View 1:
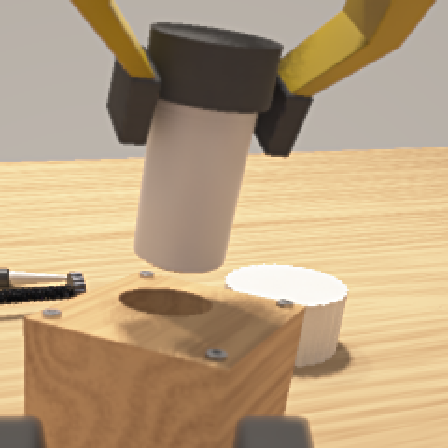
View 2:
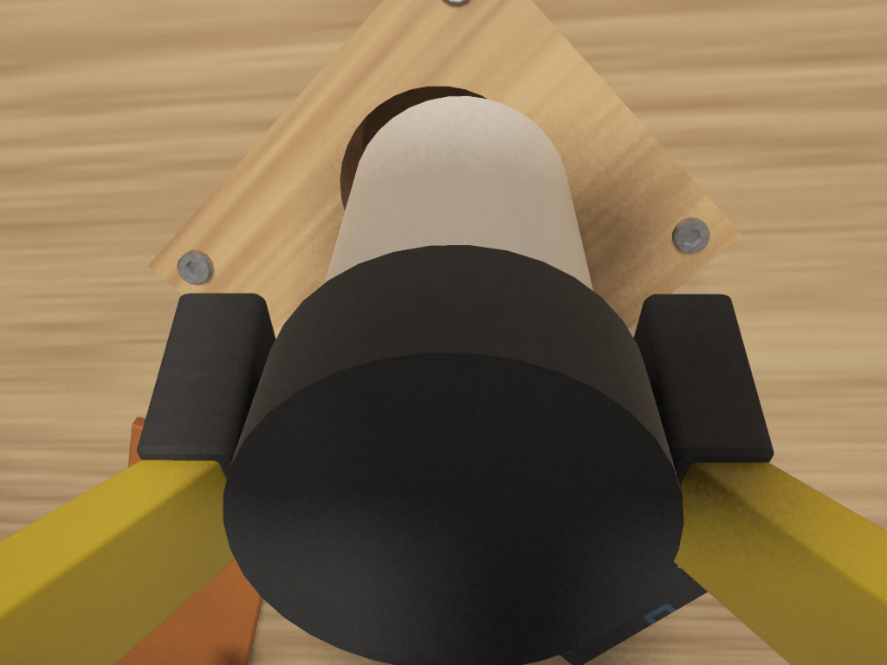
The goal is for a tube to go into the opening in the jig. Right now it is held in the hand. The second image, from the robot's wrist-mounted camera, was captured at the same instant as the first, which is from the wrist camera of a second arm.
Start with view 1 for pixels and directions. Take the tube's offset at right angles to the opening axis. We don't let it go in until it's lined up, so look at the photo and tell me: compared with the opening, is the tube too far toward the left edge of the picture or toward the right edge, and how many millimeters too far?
Toward the right edge, 2 mm
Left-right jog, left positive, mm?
2 mm
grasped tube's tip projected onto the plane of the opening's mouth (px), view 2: [462, 173]
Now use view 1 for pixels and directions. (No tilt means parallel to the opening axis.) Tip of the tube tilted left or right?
Left
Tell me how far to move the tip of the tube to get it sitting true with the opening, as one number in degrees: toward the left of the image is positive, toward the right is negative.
-4°
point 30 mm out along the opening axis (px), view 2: [427, 256]
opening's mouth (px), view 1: [165, 301]
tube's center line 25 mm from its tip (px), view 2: [457, 299]
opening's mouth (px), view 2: [438, 188]
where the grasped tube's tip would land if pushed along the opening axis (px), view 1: [173, 299]
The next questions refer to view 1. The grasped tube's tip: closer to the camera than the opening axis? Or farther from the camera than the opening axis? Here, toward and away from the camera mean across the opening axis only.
farther
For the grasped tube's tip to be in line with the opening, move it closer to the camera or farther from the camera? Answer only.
closer
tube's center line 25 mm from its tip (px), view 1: [193, 171]
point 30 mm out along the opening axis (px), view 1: [175, 199]
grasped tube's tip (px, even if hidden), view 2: [460, 198]
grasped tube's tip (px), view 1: [178, 256]
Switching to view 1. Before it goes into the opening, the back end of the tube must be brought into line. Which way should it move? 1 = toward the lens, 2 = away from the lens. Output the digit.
2
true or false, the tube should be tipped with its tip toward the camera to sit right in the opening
true
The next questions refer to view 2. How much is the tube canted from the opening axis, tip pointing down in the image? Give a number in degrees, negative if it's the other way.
-10
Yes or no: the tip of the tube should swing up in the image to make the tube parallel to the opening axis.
no
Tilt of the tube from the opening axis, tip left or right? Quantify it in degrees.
1 degree left
